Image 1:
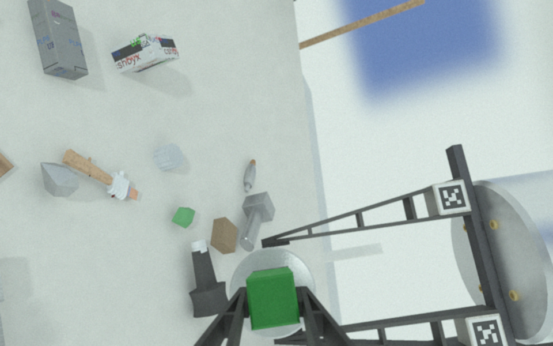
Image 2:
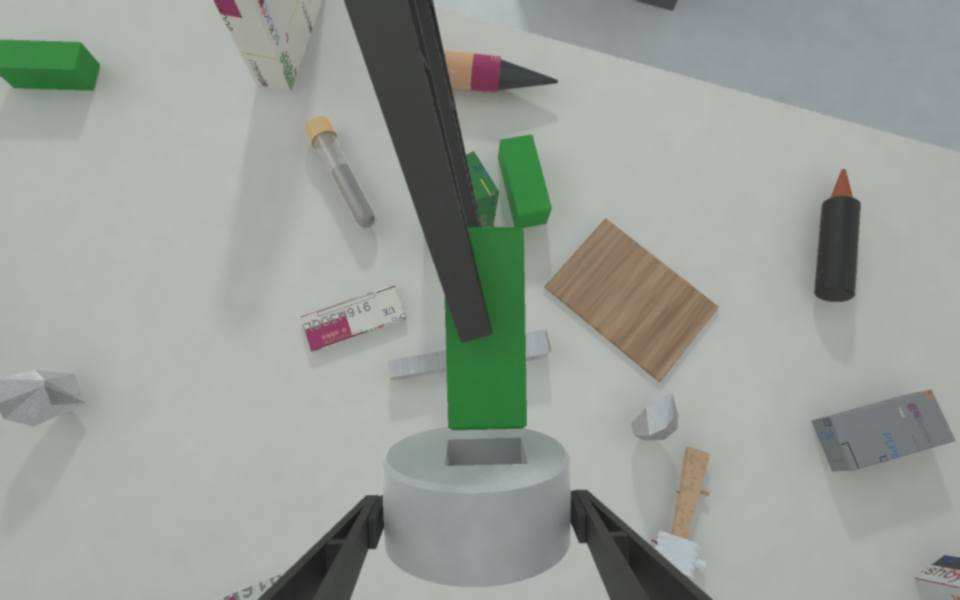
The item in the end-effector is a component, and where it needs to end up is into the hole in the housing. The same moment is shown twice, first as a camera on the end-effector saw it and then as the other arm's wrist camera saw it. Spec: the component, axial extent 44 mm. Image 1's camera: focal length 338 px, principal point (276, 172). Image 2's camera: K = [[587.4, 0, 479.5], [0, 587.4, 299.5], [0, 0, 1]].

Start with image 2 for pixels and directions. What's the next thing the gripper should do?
It's lined up and straight, so push it straight in.
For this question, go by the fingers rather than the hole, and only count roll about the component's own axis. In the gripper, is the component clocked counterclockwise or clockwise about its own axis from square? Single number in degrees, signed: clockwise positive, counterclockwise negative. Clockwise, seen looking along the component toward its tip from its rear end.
-7
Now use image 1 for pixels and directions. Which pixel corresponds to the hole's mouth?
(272, 287)
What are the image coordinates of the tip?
(272, 287)
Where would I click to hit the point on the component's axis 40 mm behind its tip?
(272, 299)
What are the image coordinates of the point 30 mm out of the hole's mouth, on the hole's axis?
(272, 294)
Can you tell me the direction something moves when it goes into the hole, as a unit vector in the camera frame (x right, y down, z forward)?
[-0.01, 0.22, 0.97]
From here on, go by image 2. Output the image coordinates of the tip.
(486, 419)
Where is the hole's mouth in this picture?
(485, 450)
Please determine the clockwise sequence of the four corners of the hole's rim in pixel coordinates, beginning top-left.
(448, 439), (520, 437), (527, 463), (444, 465)
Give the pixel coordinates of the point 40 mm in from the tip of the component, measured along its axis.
(482, 246)
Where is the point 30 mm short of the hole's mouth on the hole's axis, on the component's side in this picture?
(482, 322)
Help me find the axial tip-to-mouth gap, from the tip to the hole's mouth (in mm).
7.4 mm
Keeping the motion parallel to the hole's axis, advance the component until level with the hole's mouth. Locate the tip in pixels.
(487, 450)
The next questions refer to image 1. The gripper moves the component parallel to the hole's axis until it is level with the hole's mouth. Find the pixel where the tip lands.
(272, 286)
